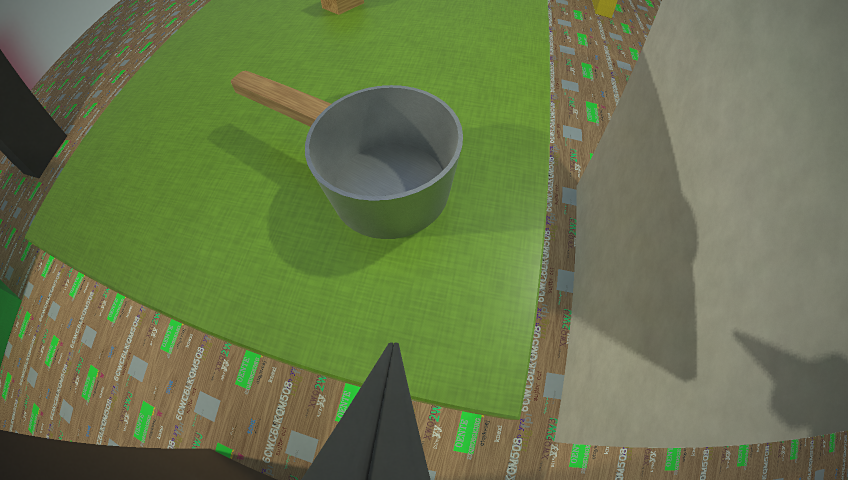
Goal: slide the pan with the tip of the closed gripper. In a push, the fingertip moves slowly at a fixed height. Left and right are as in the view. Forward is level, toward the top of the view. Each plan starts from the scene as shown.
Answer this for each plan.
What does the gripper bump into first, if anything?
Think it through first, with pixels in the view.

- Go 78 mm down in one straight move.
Path of the gripper's tip: [394, 348] to [405, 372]
Height above the table: 119 mm to 41 mm
Nothing is in the way.
Answer: Nothing

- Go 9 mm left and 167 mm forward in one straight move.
Path of the gripper's tip: [394, 348] to [391, 85]
Height above the table: 119 mm to 119 mm
Nothing is in the way.
Answer: Nothing

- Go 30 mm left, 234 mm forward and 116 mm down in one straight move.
Path of the gripper's tip: [394, 348] to [383, 134]
Height above the table: 119 mm to 3 mm
After 121 mm, a finger hits the pan at [383, 200].
Answer: The pan

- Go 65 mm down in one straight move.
Path of the gripper's tip: [394, 348] to [403, 369]
Height above the table: 119 mm to 54 mm
Nothing is in the way.
Answer: Nothing
